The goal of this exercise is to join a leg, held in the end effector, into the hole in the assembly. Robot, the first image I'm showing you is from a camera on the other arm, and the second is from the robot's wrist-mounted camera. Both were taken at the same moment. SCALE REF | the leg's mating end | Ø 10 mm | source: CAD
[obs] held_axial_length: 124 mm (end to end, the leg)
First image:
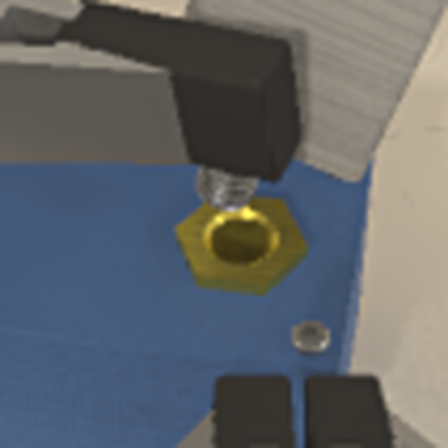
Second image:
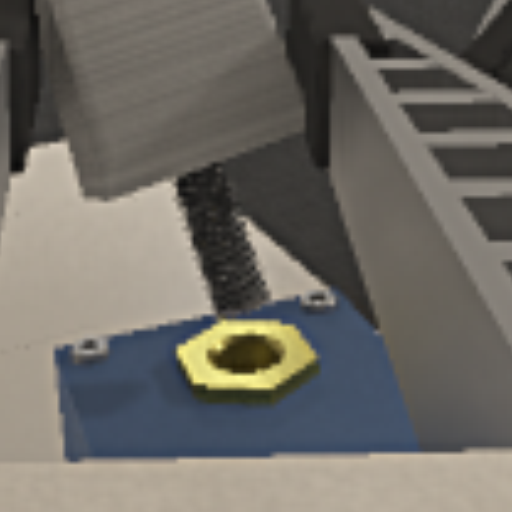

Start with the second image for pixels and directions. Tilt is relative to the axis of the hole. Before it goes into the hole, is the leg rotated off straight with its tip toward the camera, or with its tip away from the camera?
It's rotated with its tip toward the camera.

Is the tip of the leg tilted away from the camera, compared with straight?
No

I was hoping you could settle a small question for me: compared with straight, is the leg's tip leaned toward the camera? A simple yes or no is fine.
Yes

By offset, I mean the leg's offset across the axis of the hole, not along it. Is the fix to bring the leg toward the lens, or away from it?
Away from the lens, 3.6 mm.

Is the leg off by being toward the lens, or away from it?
Toward the lens, 3.6 mm.

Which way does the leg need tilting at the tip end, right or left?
Left

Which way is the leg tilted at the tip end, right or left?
Right

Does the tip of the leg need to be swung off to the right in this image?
No.
